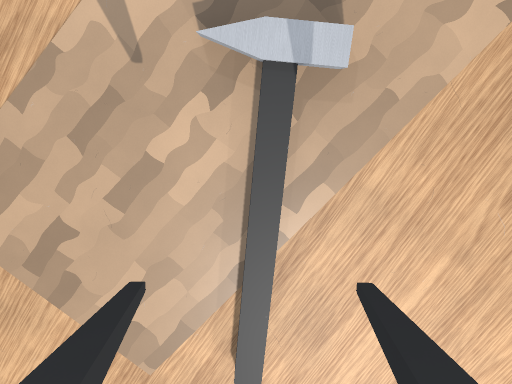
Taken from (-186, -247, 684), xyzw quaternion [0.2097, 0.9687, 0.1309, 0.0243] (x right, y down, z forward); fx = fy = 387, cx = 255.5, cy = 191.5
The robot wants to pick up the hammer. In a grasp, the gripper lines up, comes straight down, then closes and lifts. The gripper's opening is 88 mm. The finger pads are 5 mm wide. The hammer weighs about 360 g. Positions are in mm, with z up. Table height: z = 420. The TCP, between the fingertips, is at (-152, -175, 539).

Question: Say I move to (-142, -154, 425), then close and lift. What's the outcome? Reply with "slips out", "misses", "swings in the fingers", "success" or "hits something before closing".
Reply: swings in the fingers
